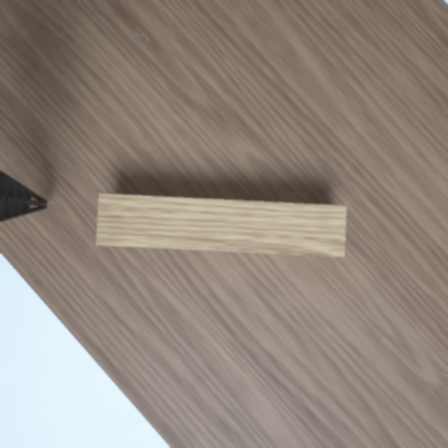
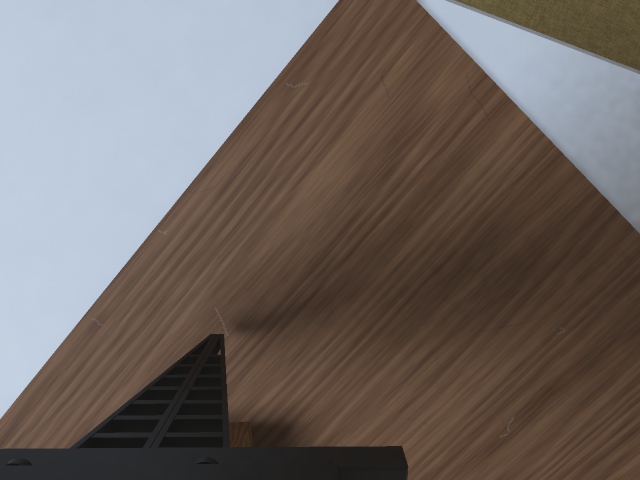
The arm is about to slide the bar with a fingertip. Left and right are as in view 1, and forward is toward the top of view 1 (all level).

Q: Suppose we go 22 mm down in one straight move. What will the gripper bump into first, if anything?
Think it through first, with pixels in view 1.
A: Path of the gripper's tip: [43, 204] to [63, 207]
Height above the table: 7 mm to -15 mm
After 7 mm, a finger hits the table at [47, 201].
Answer: The table
